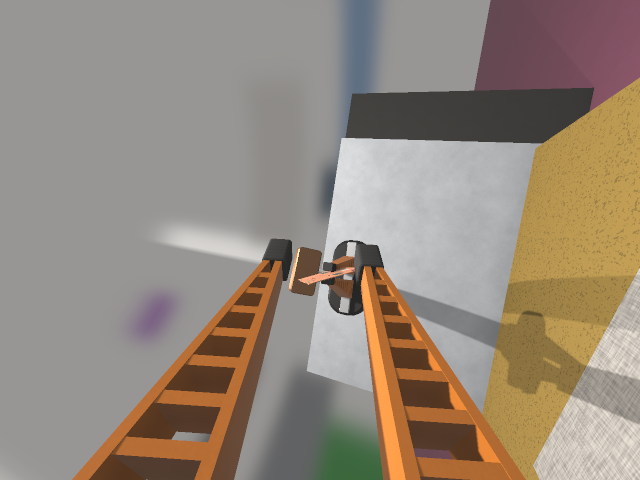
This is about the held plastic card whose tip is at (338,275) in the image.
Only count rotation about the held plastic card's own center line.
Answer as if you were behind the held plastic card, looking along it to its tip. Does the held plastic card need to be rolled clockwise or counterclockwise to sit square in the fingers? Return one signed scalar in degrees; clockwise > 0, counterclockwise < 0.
-23
